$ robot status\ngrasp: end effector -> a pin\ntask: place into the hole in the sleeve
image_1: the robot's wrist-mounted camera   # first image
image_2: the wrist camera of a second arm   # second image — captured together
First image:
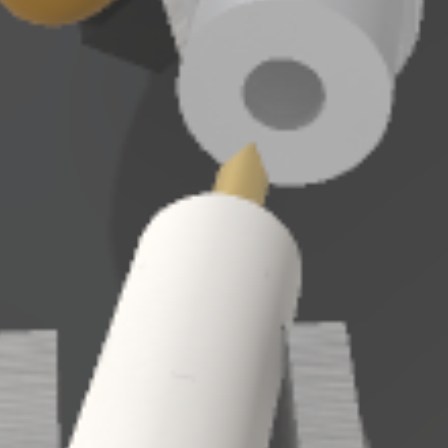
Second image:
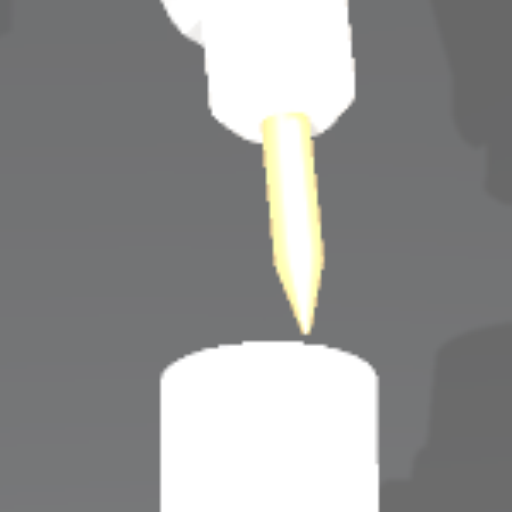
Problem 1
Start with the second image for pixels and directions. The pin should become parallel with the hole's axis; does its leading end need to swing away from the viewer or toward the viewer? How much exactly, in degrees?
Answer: 4.5 degrees toward

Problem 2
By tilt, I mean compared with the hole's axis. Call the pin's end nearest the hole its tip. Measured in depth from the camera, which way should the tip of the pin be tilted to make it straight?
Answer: Toward the camera

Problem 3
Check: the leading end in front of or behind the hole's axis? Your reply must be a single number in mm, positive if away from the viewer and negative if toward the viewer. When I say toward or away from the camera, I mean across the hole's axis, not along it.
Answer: 0.2

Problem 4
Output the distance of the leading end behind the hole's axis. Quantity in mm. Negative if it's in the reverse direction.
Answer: 0.2

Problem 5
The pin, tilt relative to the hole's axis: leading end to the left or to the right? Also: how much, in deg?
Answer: 5.1 degrees right

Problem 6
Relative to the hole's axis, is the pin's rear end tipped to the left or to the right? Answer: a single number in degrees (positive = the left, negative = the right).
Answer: 5.1

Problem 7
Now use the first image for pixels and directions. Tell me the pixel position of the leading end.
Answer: [252, 146]

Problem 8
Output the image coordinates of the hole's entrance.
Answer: [283, 95]

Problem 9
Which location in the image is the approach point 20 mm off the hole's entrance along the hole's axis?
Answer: [254, 232]

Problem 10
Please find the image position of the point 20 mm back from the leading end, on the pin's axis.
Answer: [220, 263]

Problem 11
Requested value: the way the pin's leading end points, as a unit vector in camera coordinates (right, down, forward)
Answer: [0.15, -0.57, 0.81]

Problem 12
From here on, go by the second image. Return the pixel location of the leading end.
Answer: [306, 333]

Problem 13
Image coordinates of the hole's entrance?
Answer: [268, 382]

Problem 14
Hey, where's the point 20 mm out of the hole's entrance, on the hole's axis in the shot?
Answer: [267, 162]

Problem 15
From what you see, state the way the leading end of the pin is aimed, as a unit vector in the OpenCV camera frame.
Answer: [0.09, 0.99, -0.09]

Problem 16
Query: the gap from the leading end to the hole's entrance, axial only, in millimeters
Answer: 4.4

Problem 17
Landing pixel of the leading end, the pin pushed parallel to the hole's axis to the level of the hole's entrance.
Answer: [306, 382]

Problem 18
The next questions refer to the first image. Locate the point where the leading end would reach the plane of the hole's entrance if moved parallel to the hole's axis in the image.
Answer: [258, 118]
